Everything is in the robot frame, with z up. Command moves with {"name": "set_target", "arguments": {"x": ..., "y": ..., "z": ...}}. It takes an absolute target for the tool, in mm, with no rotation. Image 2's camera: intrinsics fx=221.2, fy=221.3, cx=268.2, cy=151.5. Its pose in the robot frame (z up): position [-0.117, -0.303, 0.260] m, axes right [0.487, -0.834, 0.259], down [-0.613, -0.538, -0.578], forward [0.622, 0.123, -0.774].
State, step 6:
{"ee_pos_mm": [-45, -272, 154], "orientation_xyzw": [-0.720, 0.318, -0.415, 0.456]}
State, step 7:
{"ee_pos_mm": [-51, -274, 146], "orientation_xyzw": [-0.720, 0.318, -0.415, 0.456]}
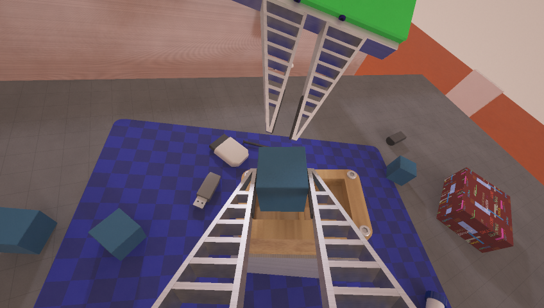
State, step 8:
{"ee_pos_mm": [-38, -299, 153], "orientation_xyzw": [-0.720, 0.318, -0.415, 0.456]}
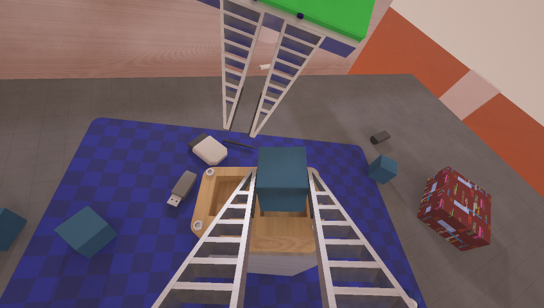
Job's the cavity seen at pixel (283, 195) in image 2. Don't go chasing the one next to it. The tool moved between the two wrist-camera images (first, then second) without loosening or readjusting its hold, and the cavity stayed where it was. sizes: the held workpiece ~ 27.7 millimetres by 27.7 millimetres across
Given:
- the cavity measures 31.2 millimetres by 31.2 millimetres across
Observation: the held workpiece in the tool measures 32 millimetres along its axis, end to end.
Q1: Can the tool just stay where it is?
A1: {"name": "set_target", "arguments": {"x": -38, "y": -299, "z": 153}}
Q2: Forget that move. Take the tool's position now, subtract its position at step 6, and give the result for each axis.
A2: [7, -27, -1]
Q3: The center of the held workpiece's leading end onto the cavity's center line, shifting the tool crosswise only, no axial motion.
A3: {"name": "set_target", "arguments": {"x": -37, "y": -299, "z": 153}}
